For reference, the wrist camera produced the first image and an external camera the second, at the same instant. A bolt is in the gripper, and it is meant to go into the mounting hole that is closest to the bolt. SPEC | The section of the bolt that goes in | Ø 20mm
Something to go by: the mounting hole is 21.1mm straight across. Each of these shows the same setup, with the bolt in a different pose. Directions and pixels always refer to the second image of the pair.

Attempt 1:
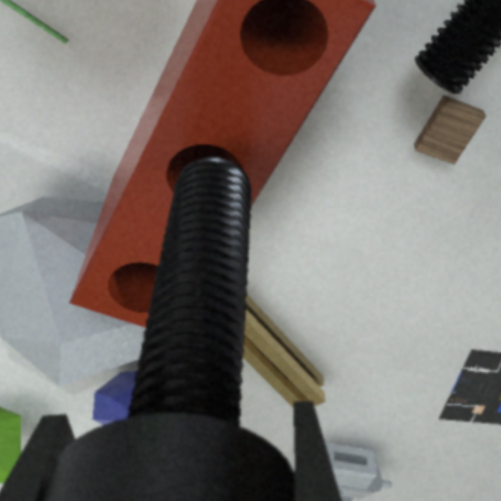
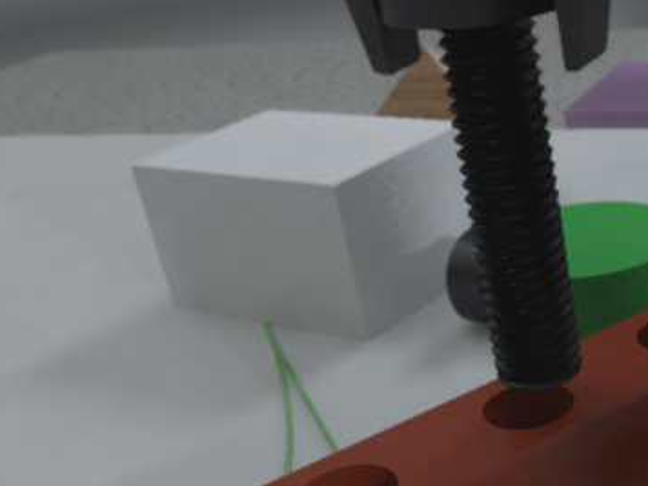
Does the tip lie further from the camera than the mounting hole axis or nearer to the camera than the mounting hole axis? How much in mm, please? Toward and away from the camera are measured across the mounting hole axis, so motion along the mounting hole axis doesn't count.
further, 0.5 mm
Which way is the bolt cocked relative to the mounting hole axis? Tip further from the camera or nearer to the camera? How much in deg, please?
0 degrees

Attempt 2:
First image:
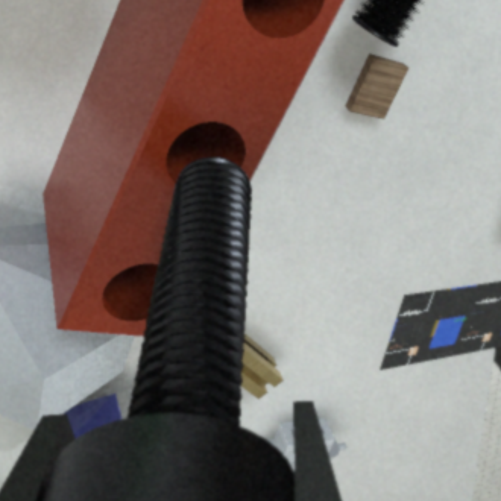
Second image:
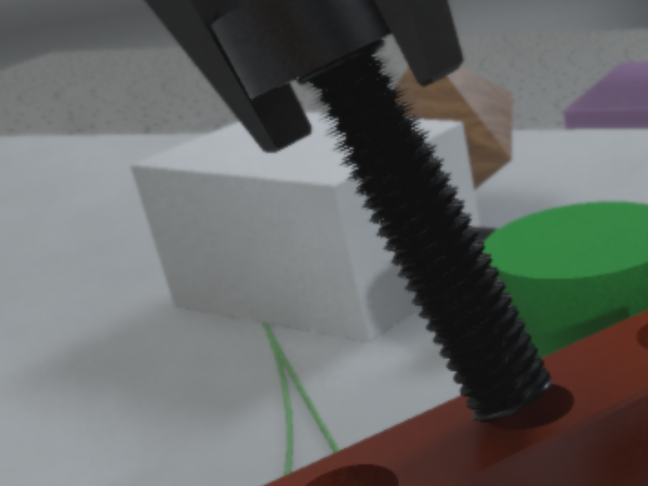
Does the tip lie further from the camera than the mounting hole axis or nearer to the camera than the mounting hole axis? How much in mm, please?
nearer, 5.4 mm
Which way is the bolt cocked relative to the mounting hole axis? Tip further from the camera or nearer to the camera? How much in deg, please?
nearer, 10 degrees

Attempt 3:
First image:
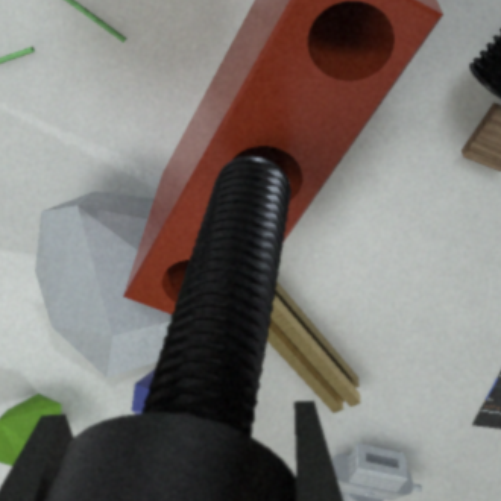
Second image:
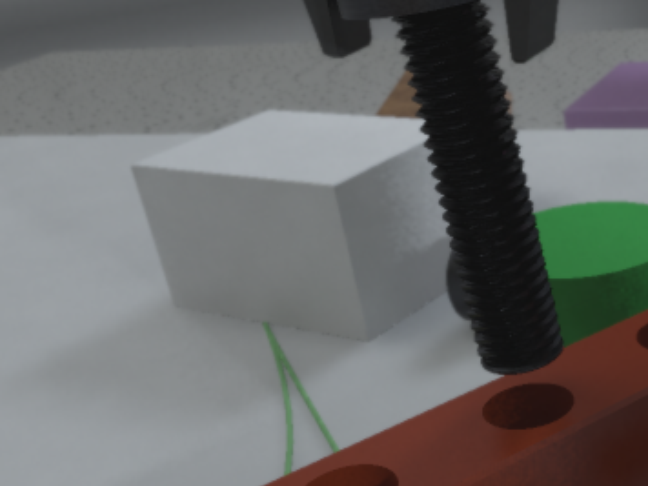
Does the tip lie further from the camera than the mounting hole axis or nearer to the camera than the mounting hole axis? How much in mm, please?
further, 5.1 mm
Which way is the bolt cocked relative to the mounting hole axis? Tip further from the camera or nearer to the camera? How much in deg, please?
nearer, 2 degrees
